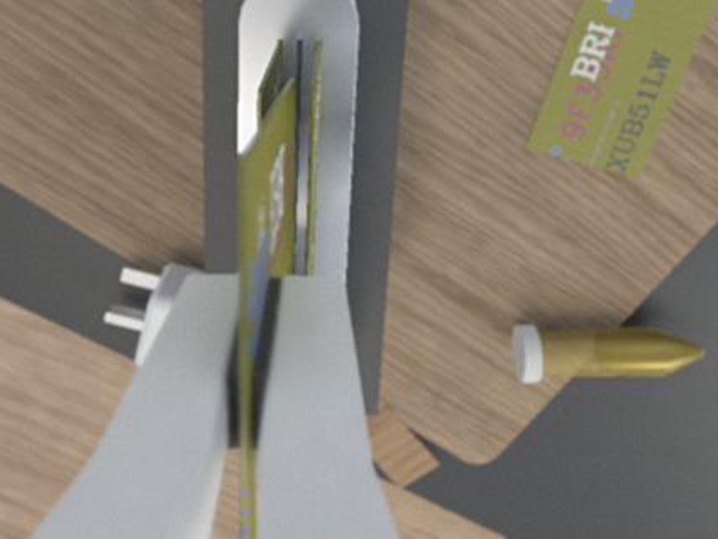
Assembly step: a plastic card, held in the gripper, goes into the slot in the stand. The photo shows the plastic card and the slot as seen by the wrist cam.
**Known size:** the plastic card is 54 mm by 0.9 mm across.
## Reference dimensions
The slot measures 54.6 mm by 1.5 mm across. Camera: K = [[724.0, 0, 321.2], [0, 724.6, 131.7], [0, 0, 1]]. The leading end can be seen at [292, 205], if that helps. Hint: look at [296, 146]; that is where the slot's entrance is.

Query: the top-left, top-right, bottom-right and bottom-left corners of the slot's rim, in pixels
[296, 43], [302, 43], [296, 240], [290, 240]

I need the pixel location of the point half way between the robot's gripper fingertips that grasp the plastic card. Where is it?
[265, 308]

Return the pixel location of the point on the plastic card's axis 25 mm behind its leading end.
[284, 241]

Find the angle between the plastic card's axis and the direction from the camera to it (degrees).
15

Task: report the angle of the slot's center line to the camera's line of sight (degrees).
19

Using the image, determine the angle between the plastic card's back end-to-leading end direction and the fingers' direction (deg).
9

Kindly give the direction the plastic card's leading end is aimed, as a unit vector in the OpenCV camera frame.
[0.01, -0.16, 0.99]

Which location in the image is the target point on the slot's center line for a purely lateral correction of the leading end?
[288, 197]

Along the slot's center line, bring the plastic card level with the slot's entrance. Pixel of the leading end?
[299, 153]

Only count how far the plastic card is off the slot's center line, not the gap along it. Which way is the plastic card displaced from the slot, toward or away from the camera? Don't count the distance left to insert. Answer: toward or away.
away

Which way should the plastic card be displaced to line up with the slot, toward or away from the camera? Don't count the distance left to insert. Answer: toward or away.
toward

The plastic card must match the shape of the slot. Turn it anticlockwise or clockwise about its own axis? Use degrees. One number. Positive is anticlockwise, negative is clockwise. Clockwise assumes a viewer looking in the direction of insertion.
-2

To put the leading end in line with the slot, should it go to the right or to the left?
Left

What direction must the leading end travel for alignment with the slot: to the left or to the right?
Left

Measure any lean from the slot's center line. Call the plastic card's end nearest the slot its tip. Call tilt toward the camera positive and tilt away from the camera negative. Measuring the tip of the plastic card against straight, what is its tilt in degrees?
-8°

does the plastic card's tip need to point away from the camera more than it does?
no

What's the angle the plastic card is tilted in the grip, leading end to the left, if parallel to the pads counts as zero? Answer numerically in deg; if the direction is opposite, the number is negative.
0
